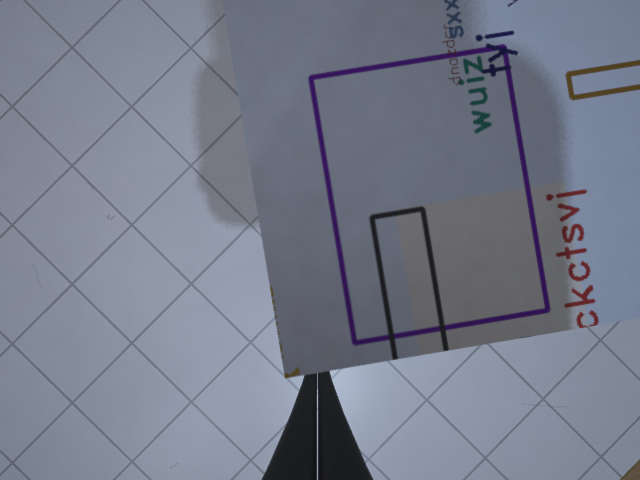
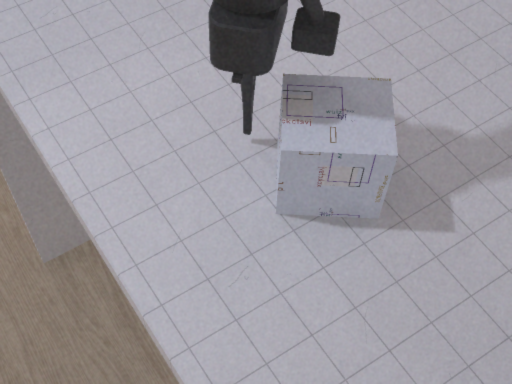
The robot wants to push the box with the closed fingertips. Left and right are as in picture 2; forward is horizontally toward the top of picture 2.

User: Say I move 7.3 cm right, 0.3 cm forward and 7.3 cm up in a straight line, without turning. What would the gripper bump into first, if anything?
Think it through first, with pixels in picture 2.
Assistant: Path of the gripper's tip: (247, 132) to (329, 80)
Height above the table: 1.2 cm to 8.5 cm
After 3.7 cm, a finger hits the box at (283, 74).
Answer: The box
